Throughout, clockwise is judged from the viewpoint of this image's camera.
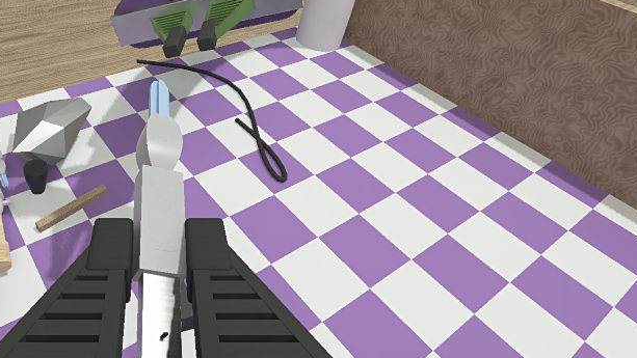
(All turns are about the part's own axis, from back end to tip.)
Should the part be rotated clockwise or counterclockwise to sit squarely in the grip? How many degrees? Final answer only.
19.1° counterclockwise
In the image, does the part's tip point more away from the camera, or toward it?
Away
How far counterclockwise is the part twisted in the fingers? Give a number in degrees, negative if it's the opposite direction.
-19.1
